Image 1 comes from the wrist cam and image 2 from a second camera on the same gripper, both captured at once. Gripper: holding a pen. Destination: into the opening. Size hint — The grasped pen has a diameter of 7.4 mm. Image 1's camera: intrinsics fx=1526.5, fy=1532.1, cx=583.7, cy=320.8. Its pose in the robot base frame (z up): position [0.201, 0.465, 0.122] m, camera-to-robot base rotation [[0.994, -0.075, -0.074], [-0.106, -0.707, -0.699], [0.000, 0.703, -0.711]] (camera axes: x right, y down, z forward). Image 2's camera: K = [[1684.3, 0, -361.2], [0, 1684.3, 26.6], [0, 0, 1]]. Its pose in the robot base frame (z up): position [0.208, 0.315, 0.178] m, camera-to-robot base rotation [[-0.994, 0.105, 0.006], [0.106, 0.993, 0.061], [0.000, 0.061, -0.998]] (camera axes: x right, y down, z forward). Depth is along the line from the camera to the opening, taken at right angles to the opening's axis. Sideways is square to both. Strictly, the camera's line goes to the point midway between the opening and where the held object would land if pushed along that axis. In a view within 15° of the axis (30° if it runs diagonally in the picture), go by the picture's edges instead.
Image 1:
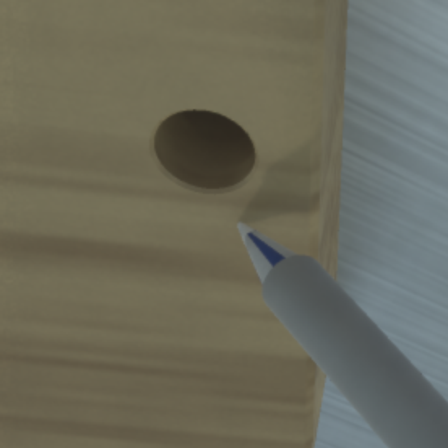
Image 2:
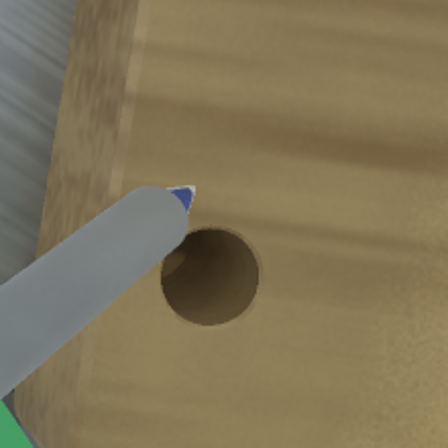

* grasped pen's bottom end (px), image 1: (240, 224)
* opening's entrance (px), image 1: (204, 152)
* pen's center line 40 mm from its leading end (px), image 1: (404, 410)
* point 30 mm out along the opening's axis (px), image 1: (150, 342)
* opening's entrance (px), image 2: (211, 278)
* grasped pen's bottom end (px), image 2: (192, 188)
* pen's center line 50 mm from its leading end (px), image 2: (30, 317)
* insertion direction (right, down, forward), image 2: [0.00, -0.06, 1.00]
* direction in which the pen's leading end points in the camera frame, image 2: [0.56, -0.15, 0.81]
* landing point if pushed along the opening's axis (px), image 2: (191, 187)
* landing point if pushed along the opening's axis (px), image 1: (240, 222)

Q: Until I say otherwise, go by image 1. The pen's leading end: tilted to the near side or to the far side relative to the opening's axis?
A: far side

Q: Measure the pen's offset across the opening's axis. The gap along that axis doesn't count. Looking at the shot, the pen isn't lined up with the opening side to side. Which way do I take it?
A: Left

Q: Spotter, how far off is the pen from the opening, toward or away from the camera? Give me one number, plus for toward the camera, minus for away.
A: -8.9 mm

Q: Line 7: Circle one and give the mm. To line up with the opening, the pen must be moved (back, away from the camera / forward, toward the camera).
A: Forward, toward the camera, 8.9 mm

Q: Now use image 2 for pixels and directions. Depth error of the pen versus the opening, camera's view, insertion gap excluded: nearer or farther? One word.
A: nearer

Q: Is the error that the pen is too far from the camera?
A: No
